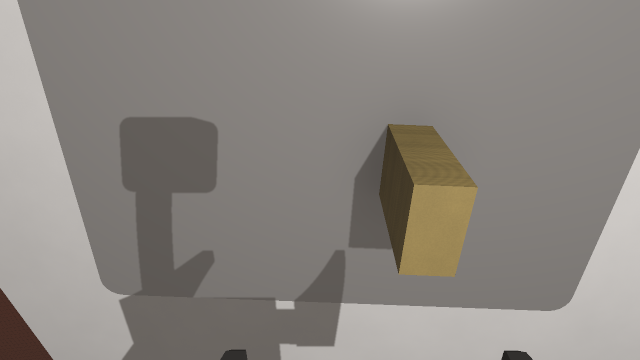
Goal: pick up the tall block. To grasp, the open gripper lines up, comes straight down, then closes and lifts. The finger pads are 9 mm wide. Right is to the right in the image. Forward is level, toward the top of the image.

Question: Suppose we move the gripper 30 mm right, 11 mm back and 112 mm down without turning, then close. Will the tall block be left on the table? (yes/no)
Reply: no

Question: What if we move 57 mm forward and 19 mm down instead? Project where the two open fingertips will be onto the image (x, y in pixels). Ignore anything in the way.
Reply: (241, 142) and (519, 140)
